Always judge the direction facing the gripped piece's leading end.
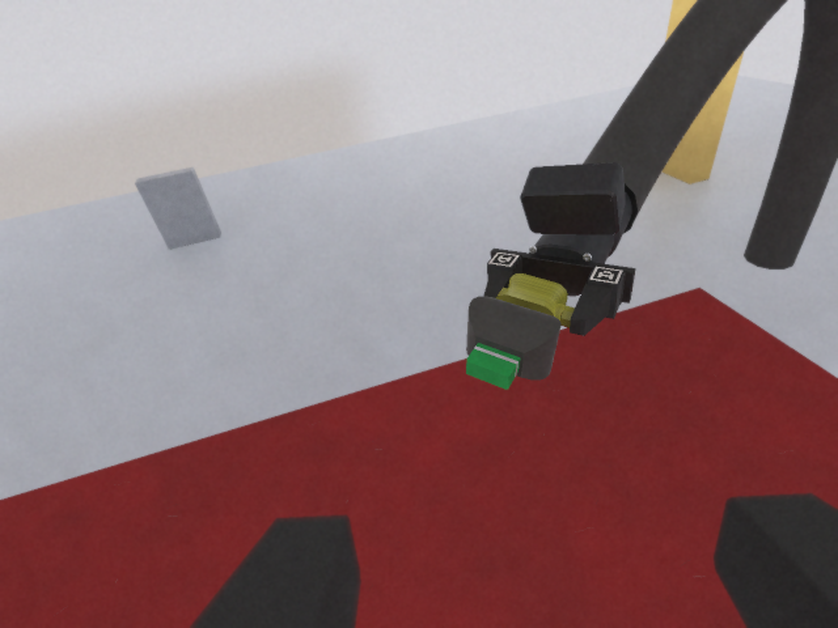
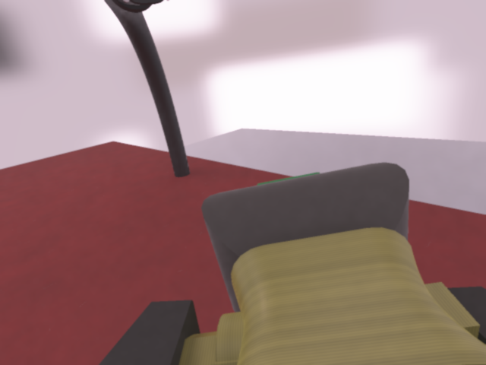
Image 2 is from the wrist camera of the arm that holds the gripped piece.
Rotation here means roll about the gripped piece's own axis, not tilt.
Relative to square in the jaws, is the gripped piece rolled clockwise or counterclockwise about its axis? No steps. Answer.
Clockwise
